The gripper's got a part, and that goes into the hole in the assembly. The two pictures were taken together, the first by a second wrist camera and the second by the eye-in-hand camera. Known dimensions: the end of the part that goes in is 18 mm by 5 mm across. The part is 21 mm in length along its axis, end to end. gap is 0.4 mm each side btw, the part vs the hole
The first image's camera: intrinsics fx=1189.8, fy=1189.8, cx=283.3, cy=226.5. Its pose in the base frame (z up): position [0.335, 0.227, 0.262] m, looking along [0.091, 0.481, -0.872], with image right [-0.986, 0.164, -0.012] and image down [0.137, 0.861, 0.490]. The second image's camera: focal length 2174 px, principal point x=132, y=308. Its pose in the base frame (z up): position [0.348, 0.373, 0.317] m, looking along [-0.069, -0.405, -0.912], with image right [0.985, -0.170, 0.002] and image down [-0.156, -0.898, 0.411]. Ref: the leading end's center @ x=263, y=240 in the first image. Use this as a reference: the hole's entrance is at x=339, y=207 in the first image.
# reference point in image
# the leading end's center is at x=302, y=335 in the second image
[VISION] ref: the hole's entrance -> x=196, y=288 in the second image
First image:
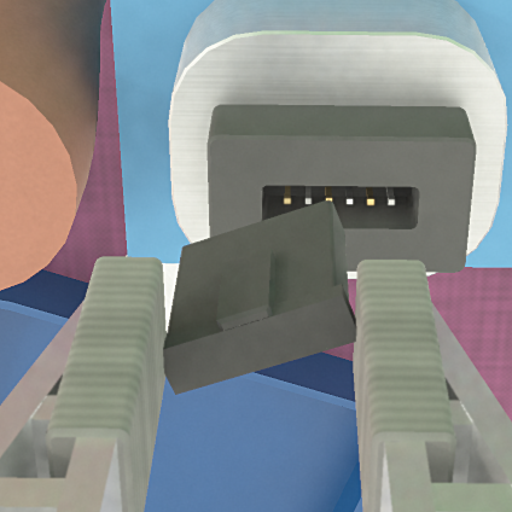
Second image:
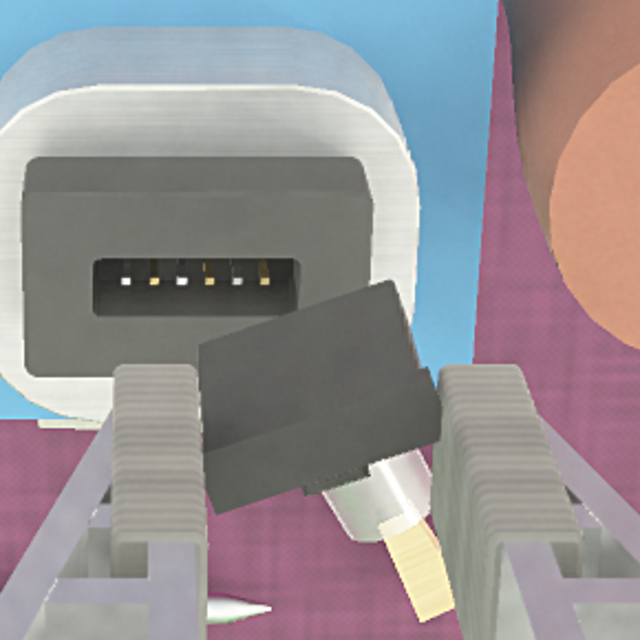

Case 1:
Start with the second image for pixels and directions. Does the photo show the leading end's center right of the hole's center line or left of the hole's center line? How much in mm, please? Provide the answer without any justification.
8.8 mm right

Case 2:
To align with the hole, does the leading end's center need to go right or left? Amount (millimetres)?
8.8 mm left

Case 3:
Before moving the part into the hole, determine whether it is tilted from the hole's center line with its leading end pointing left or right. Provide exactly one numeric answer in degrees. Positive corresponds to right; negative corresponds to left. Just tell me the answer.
-0.1

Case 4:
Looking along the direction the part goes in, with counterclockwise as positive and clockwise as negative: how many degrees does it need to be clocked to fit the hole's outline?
-20.8°

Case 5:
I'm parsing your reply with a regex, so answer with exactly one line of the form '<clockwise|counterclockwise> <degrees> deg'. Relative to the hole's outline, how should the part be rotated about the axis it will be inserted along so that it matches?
clockwise 20.8 deg

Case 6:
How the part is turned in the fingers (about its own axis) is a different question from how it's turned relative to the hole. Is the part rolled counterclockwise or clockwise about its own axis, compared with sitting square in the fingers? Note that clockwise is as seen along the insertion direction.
counterclockwise

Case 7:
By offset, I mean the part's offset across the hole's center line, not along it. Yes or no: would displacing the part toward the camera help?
Yes
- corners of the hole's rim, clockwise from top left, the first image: x=261, y=185, x=420, y=186, x=417, y=229, x=261, y=227
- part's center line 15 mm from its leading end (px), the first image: x=258, y=314
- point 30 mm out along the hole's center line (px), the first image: x=348, y=354
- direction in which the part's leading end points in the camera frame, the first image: [0.01, -0.49, 0.87]
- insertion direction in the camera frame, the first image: [0.01, -0.49, 0.87]
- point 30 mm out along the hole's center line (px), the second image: x=207, y=444
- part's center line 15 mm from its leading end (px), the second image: x=316, y=414
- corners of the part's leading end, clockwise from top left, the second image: x=194, y=344, x=392, y=276, x=410, y=326, x=214, y=392
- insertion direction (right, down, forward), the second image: [0.00, -0.41, 0.91]
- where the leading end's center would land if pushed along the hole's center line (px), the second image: x=295, y=293
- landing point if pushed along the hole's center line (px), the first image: x=265, y=202
